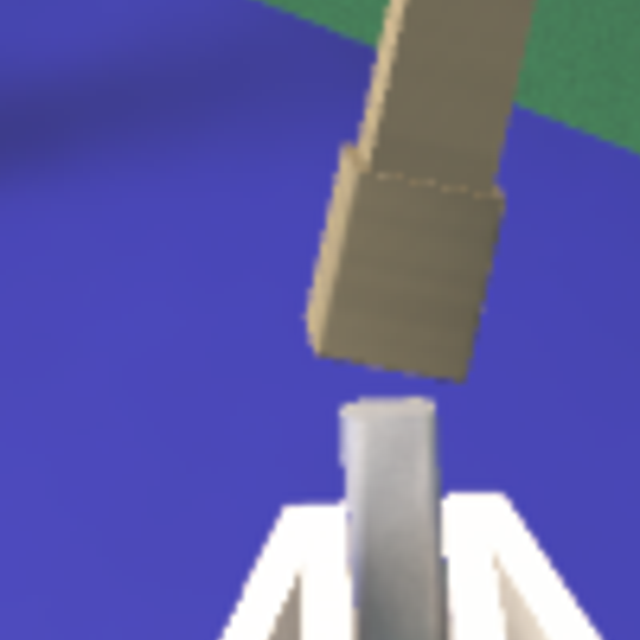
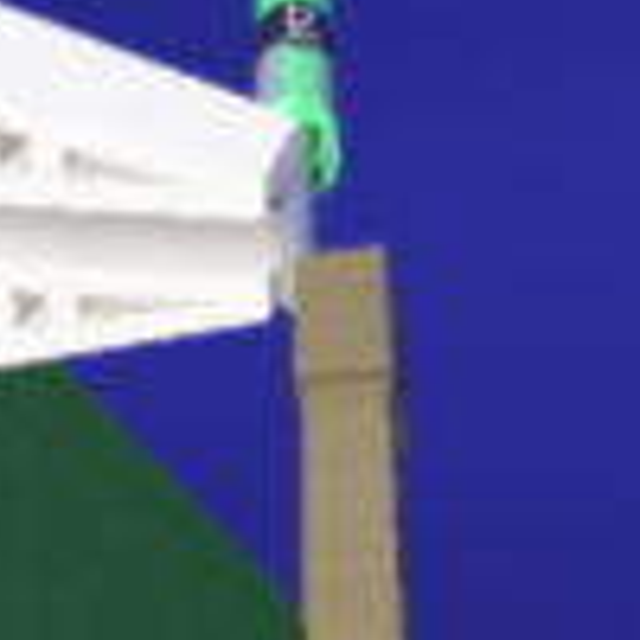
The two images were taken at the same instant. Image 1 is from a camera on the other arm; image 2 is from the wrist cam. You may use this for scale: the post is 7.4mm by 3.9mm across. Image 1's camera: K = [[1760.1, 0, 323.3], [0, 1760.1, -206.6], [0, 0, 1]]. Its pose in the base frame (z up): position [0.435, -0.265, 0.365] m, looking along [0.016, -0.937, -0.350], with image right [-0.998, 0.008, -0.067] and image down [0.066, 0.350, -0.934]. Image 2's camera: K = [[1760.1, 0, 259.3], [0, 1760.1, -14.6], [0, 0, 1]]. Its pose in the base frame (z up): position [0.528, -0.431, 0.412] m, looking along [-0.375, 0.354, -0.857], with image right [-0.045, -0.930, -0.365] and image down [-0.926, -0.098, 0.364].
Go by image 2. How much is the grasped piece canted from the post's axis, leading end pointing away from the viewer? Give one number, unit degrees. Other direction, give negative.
-16
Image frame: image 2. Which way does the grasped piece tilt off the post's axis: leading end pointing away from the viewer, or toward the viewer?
toward
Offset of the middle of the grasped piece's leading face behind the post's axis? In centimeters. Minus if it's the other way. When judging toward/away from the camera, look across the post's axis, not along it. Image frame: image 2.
-0.01
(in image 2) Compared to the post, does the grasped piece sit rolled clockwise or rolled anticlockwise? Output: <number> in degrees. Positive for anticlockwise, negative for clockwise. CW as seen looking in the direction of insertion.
6
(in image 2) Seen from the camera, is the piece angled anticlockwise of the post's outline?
Yes
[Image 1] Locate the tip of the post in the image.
(388, 408)
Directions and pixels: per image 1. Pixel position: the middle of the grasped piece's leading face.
(383, 351)
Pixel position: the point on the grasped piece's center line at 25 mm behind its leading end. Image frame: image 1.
(450, 47)
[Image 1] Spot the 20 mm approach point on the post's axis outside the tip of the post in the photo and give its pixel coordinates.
(371, 150)
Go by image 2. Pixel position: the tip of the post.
(296, 279)
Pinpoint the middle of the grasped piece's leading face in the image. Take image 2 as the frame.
(347, 292)
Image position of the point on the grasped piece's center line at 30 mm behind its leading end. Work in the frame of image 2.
(357, 564)
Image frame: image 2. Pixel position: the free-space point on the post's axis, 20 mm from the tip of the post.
(297, 400)
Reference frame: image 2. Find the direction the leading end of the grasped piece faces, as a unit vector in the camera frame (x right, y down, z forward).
[0.01, -0.62, 0.79]
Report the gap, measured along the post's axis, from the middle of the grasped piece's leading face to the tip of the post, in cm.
0.28 cm
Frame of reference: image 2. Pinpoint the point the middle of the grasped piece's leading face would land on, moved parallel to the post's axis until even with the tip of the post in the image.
(346, 277)
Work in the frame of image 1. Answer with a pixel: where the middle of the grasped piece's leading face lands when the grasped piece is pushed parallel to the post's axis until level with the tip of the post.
(385, 386)
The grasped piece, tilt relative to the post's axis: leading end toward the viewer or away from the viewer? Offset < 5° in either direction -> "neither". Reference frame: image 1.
neither
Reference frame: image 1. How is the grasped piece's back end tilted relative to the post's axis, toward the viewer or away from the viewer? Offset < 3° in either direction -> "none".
none
